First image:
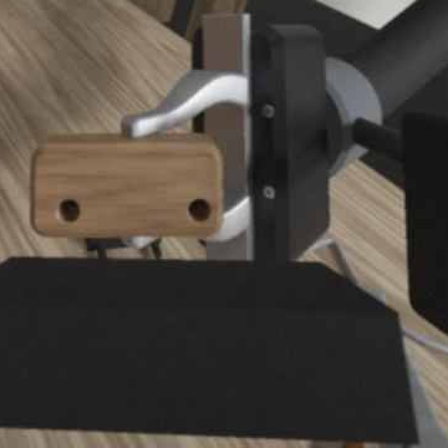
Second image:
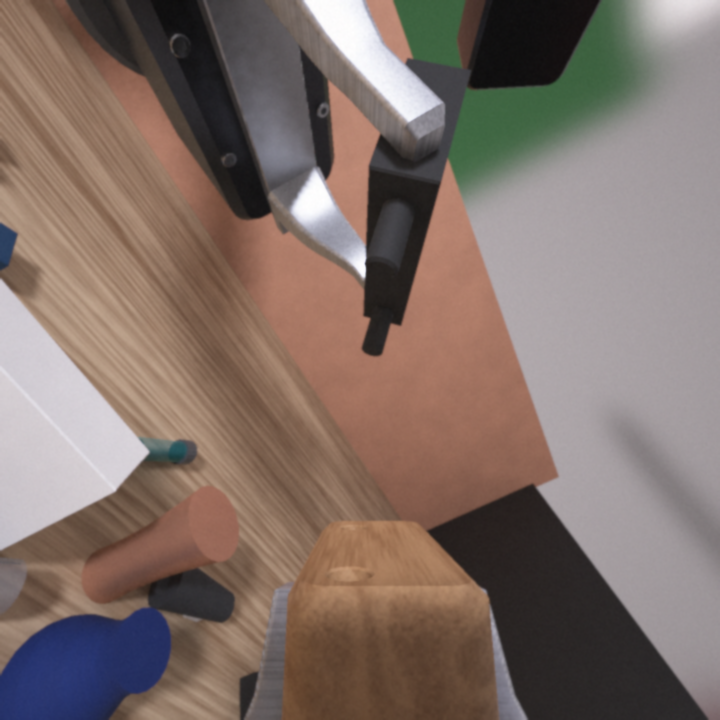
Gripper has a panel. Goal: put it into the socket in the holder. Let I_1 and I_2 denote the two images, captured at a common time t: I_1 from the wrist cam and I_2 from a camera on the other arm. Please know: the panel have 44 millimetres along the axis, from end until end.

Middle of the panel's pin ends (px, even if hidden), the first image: (164, 278)
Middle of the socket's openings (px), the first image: (133, 210)
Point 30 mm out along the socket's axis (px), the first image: (132, 258)
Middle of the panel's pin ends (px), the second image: (374, 321)
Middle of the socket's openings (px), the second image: (352, 544)
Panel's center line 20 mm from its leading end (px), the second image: (395, 251)
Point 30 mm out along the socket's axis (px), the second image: (353, 404)
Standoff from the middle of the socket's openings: 48.5 mm
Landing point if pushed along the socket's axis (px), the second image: (377, 552)
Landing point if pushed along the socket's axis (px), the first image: (154, 194)

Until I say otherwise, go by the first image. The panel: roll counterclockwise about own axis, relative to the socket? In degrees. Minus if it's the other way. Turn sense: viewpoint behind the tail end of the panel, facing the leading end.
0

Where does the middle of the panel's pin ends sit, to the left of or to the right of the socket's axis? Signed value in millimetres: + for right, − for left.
7.0

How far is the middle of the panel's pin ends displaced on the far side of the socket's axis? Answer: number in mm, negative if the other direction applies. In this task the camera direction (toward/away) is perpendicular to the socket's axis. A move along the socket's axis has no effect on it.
-4.8

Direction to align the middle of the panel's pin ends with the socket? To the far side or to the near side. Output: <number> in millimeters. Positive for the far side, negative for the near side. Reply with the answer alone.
4.8

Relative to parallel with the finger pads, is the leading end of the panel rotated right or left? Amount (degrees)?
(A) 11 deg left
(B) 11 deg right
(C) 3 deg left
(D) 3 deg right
D

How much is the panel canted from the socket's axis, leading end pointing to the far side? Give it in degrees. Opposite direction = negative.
16

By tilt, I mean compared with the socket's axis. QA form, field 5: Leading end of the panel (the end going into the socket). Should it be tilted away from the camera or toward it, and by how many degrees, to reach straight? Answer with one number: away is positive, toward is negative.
-16°

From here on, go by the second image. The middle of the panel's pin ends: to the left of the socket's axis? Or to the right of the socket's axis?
Right

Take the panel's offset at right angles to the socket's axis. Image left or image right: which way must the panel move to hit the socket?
Image left
